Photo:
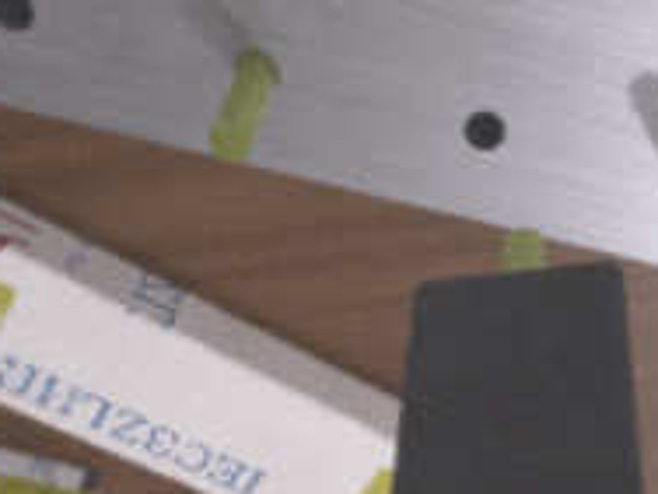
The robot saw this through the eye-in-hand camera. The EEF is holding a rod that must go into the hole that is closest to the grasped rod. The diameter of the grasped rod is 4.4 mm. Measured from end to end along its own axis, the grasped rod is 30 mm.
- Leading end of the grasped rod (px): x=524, y=247
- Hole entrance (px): x=484, y=131
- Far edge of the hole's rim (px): x=484, y=151
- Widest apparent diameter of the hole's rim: 43 px
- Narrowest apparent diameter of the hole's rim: 40 px
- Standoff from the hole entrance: 25.4 mm
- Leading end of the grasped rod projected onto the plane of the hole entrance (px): x=525, y=125
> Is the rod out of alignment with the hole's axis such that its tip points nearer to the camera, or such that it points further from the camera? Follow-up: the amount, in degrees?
Further, 3 deg
